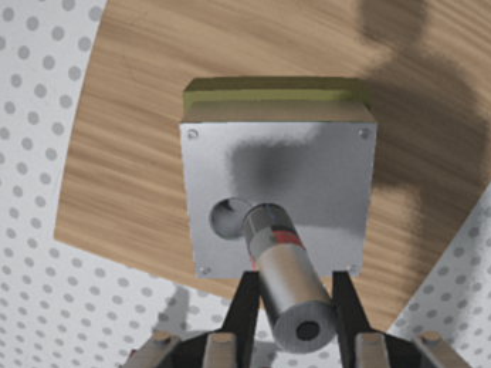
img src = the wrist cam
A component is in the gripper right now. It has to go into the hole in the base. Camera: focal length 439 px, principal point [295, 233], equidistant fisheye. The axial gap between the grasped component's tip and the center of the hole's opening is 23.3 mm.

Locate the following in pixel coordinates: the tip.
[266, 224]
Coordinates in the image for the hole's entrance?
[233, 219]
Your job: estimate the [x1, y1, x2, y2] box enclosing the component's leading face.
[242, 202, 289, 246]
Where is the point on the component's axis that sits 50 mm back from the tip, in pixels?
[292, 291]
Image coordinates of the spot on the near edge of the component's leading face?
[267, 202]
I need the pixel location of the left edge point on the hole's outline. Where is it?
[211, 218]
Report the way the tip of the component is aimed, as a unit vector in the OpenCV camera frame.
[-0.23, -0.46, 0.86]
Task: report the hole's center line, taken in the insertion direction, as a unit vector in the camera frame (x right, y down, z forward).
[-0.05, -0.52, 0.85]
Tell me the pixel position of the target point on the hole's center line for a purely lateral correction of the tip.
[229, 246]
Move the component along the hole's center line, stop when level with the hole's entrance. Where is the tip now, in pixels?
[266, 200]
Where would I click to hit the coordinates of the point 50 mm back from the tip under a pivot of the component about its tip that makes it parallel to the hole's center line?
[266, 300]
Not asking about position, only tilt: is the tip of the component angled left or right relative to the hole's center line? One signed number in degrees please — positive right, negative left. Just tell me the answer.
-10
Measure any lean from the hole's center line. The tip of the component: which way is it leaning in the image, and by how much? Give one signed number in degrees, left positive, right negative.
10°
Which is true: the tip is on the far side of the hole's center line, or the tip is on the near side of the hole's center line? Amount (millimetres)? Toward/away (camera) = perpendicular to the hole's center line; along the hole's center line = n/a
near side, 12.1 mm
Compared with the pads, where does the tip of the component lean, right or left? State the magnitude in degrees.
left, 13°
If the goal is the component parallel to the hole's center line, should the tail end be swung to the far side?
yes
